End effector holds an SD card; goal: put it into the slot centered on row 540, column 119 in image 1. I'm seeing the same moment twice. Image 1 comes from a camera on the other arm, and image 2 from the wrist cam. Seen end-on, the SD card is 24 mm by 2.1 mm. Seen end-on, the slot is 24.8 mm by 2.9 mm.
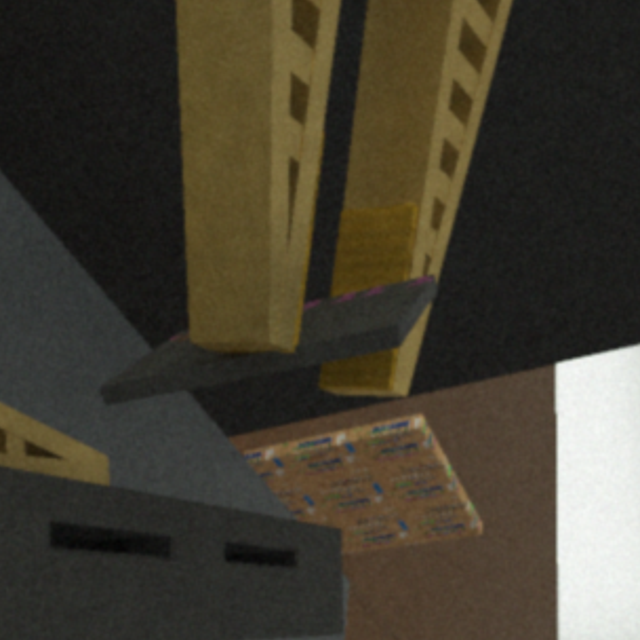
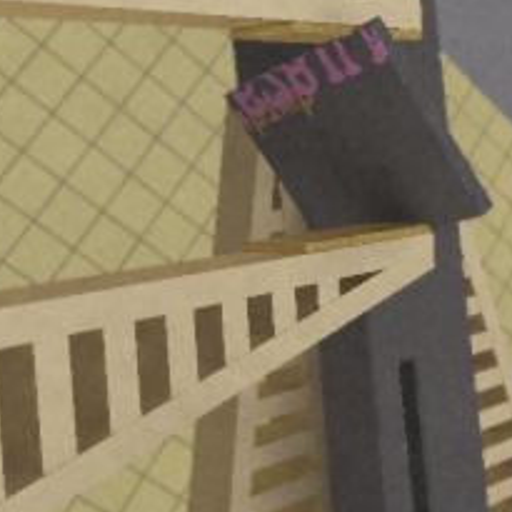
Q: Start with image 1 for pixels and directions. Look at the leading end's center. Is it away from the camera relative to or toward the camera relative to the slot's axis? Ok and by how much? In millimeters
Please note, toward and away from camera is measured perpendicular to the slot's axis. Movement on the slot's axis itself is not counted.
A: away, 5.1 mm
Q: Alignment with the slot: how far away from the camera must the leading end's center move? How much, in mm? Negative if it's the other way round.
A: -5.1
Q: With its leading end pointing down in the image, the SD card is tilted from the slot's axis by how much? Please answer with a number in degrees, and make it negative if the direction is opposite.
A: 2
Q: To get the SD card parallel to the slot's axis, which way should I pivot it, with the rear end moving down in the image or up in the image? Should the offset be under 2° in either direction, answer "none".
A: down
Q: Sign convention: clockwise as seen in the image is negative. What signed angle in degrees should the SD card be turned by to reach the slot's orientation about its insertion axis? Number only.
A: -28
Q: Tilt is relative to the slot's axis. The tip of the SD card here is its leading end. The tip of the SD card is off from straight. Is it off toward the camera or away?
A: toward
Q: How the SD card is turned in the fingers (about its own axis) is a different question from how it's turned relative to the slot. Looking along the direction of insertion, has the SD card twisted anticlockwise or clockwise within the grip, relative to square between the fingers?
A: anticlockwise
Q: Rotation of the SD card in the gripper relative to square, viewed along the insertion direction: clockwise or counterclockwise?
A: Counterclockwise
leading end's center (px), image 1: x=144, y=366
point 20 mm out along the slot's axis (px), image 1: x=272, y=530
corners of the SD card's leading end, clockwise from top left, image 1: x=98, y=387, x=178, y=332, x=183, y=349, x=104, y=406
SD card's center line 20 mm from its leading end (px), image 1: x=307, y=331
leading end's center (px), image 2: x=281, y=172
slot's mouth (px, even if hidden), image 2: x=388, y=175
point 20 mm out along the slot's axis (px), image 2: x=486, y=160
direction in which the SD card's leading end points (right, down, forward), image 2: [-0.66, 0.17, 0.73]
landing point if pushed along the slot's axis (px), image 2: x=267, y=175
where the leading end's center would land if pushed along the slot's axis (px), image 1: x=121, y=370
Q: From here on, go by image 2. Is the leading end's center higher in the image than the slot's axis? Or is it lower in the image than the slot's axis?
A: higher
